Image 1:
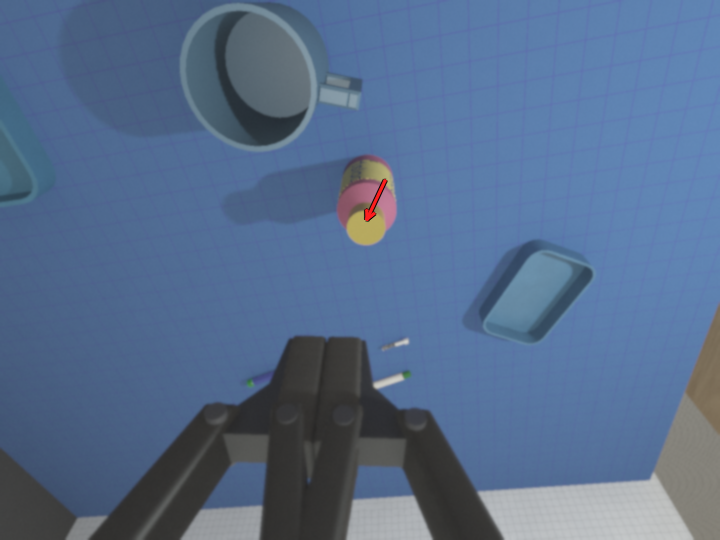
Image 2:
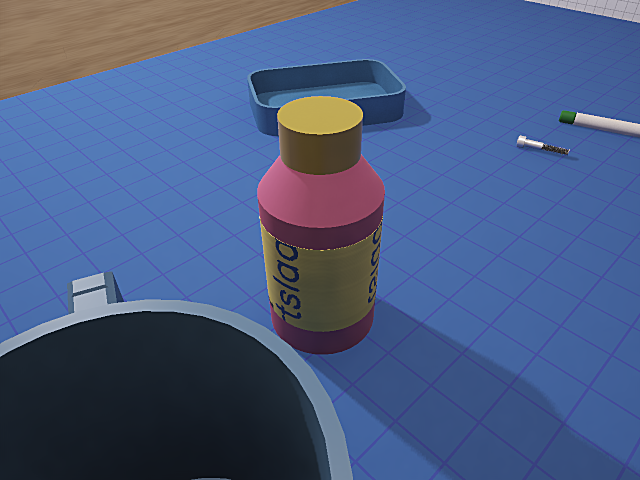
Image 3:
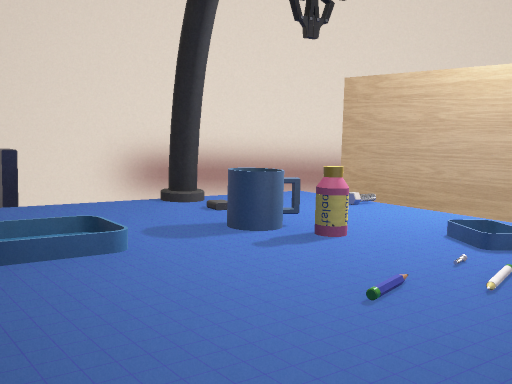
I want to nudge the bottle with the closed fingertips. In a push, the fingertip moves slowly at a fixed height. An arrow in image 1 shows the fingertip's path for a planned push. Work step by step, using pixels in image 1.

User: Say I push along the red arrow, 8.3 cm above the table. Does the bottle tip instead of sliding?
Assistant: Center of mass: [366, 197]
Path: [385, 180] to [366, 219]
The push is 8.3 cm up, and the edge of the base is 2.3 cm past the center of mass.
Tipping takes table friction over about 0.3, and most tables have more.
Answer: Yes.
